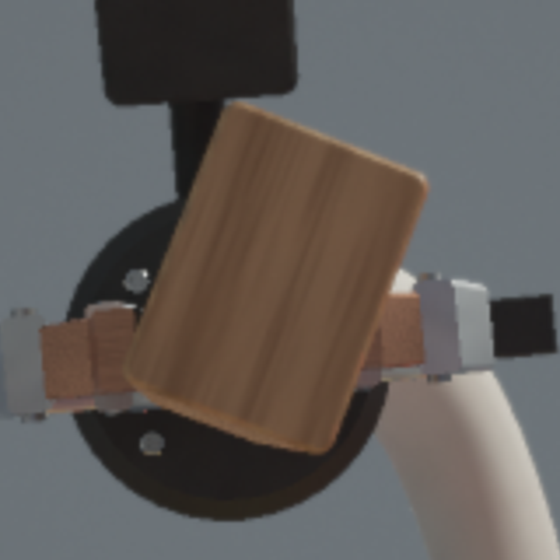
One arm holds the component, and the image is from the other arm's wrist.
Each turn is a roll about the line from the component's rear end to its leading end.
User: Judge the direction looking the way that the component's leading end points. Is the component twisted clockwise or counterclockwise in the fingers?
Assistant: Counterclockwise
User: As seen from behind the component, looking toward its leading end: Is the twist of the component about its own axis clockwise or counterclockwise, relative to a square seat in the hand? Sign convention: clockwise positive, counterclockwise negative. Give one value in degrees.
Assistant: -26
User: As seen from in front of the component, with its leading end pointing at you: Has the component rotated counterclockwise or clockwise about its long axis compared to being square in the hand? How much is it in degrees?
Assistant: 26° clockwise
